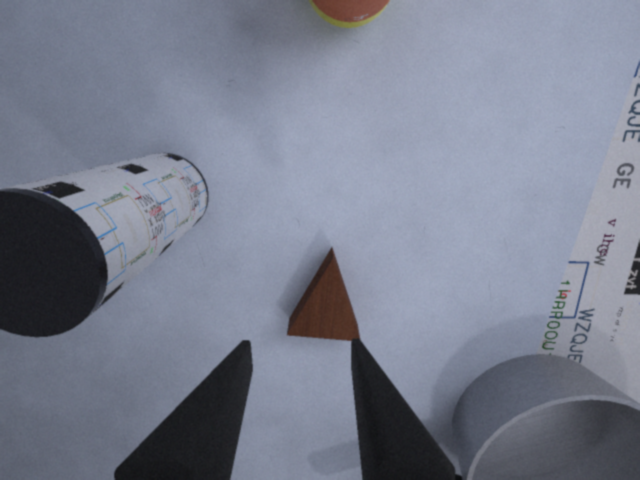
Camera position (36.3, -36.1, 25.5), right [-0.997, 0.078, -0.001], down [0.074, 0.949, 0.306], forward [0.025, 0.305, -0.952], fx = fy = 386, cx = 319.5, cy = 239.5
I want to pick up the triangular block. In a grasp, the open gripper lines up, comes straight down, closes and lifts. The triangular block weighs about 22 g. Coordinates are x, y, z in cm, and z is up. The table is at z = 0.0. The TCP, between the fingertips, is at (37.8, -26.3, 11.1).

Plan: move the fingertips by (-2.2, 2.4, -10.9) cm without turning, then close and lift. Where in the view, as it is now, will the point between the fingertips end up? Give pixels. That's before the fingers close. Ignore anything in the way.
(342, 292)

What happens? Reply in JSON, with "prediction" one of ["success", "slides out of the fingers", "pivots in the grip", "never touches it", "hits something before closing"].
{"prediction": "hits something before closing"}
